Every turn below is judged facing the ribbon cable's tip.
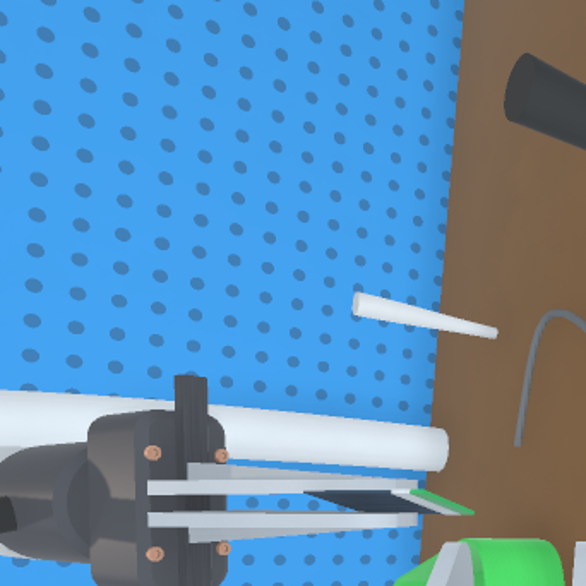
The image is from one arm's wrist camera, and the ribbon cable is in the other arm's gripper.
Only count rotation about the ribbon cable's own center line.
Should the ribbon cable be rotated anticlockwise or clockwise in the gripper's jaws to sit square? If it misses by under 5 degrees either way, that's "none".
Anticlockwise
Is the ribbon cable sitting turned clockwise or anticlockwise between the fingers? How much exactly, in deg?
Clockwise, 16 degrees
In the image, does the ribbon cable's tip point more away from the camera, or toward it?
Toward
